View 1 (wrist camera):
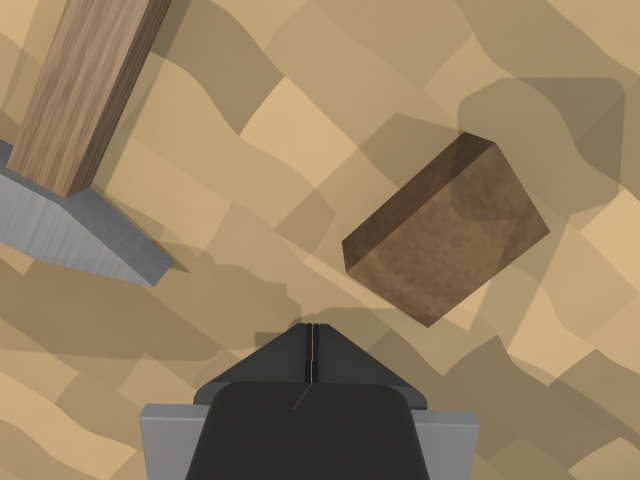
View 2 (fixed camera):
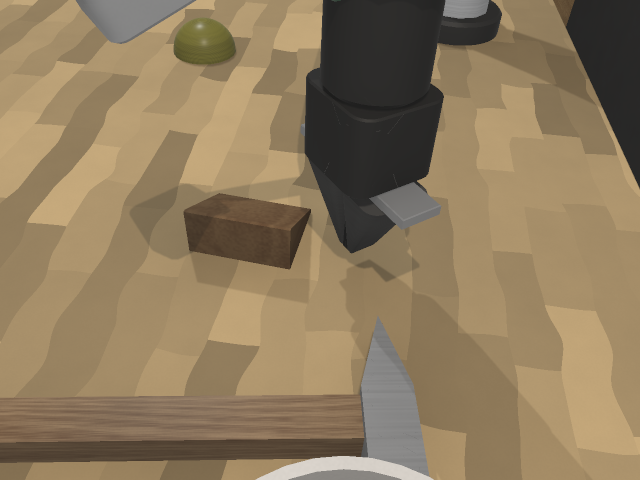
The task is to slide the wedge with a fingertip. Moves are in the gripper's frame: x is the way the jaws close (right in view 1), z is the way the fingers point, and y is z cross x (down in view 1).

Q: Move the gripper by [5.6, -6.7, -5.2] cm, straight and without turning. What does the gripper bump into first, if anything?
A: Nothing

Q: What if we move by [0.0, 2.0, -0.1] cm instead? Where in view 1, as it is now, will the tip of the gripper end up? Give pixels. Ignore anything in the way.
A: [311, 385]
